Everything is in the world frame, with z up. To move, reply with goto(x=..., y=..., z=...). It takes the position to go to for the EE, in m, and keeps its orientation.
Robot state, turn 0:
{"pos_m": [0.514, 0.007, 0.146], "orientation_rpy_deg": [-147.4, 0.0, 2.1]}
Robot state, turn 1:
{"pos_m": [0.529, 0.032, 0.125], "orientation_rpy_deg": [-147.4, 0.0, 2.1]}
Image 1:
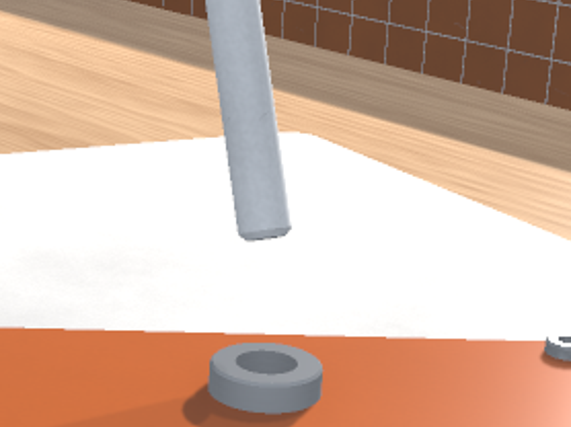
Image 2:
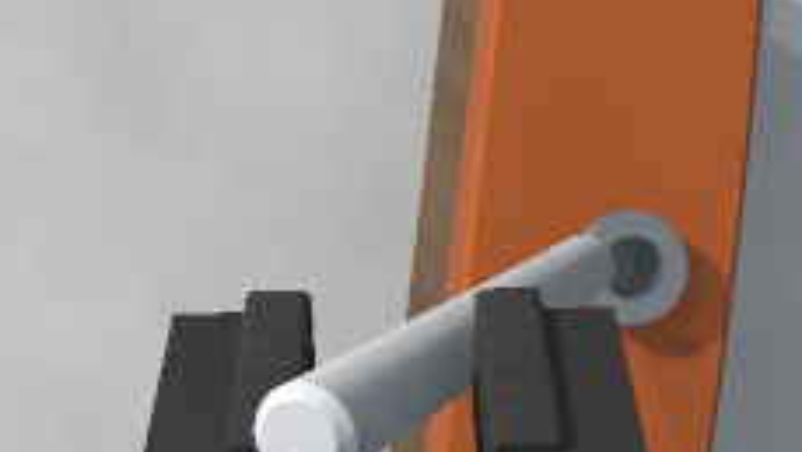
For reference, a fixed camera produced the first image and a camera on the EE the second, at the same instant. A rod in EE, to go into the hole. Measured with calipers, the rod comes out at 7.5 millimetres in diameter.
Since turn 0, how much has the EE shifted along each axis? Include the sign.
[0.015, 0.025, -0.021]

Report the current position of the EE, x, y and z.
[0.529, 0.032, 0.125]
